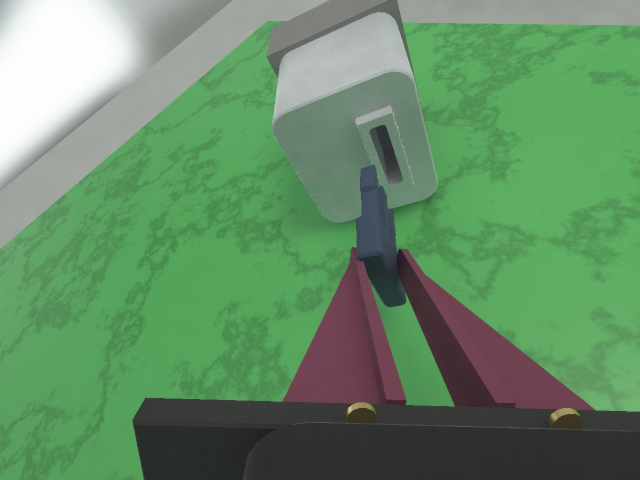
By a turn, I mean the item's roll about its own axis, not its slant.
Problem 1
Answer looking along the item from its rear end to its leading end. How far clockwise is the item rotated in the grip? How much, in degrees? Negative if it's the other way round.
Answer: -25
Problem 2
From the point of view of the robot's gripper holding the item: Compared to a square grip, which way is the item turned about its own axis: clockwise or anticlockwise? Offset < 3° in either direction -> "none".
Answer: Anticlockwise
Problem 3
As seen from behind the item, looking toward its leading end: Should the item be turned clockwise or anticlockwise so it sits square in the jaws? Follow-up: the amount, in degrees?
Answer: Clockwise, 25°
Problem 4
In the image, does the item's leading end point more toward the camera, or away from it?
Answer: Away
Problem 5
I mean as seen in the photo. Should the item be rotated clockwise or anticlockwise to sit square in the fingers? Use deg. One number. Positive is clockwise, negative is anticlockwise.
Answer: +25
